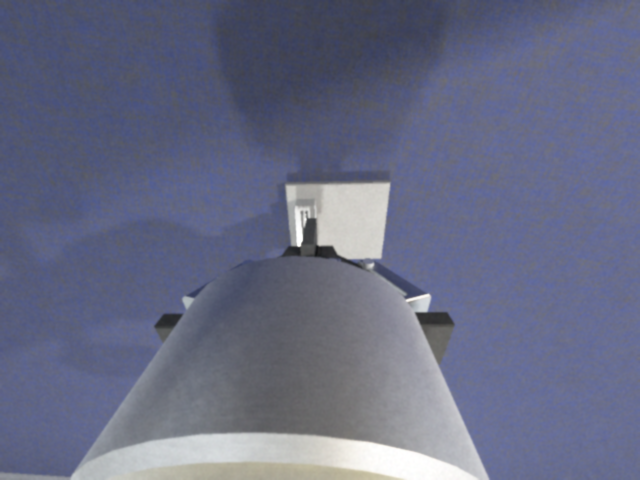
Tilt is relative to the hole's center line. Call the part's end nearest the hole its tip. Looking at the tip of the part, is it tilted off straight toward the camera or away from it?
Toward
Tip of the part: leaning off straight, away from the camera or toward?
Toward
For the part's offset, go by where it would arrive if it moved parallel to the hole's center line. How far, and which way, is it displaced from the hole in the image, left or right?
4 mm right
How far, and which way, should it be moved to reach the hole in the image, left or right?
4 mm left
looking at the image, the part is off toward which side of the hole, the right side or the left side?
the right side
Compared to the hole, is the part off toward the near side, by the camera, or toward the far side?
Toward the near side, 2 mm.
